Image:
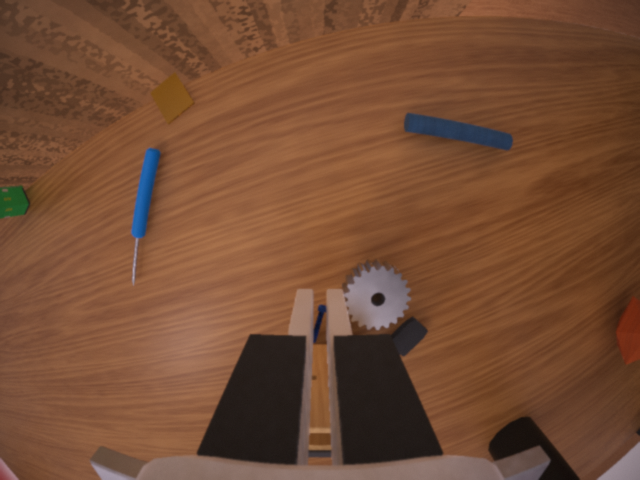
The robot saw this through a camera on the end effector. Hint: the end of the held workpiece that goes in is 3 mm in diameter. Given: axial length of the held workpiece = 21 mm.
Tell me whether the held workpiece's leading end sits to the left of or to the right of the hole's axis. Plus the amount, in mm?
0.0 mm
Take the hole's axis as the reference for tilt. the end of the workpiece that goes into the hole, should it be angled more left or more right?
right
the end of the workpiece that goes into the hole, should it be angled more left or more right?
right
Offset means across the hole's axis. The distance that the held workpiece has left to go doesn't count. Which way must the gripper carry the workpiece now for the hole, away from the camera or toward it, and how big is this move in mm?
Toward the camera, 1.9 mm.
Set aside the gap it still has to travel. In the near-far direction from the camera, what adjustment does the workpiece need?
Move it nearer the camera.
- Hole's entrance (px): (313, 377)
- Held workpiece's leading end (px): (313, 341)
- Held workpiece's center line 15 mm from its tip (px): (320, 316)
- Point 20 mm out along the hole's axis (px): (313, 347)
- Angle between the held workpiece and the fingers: 91 degrees
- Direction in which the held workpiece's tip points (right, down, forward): [-0.25, 0.96, 0.14]
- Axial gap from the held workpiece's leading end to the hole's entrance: 22.5 mm
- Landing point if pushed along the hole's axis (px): (313, 375)
